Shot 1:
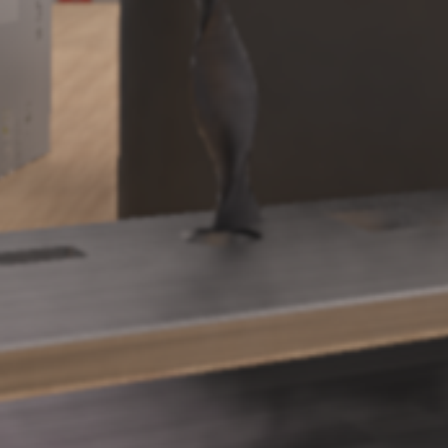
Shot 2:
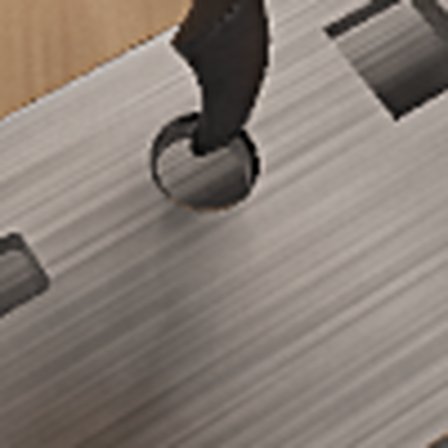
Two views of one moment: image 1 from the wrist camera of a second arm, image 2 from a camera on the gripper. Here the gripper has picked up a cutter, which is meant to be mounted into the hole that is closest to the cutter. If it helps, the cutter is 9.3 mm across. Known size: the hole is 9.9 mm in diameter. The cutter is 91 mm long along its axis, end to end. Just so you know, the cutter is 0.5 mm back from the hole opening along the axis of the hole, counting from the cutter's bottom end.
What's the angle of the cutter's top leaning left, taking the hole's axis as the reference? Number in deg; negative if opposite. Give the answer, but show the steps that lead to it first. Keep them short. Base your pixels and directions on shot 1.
Bottom at [238, 225]
30 mm back along its center line: [213, 7]
If it were straight, that would be at [239, 6]
The difference has a component of 26.1 px left
At about 7.21 px/mm, that's 26.1 / 7.21 = 3.6 mm
Its top leans asin(3.6 / 30) = 7° that way, so its bottom points right
So: +7
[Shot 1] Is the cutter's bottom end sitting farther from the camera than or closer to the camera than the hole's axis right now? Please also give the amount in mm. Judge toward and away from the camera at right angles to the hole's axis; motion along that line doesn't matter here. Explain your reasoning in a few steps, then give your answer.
Shot 1: bottom at [238, 225], hole at [221, 236]
Shot 2: bottom at [222, 123], hole at [204, 161]
Let g be the gap along the axis, d the offset away from shot 1's camera, and s the offset to the right in shot 1
s ≈ 2.3 mm
In shot 1 it looks 1.4 mm out along the axis: 0.98 g + 0.22 d = 1.4
In shot 2 it looks 4.2 mm out along the axis: 0.43 g + 0.85 d + 0.31 s = 4.2
Solving: g = 0.6 mm, d = 3.8 mm
So: 3.8 mm farther
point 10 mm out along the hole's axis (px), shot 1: [221, 160]
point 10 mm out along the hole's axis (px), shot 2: [215, 118]
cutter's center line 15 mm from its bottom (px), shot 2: [220, 52]
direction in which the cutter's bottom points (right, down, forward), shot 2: [0.11, 0.50, 0.86]
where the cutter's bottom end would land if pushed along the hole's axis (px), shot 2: [221, 126]
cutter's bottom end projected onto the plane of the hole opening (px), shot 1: [238, 229]
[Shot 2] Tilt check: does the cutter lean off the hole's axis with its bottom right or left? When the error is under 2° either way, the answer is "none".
right
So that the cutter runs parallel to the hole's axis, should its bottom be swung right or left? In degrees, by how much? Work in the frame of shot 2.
7° left
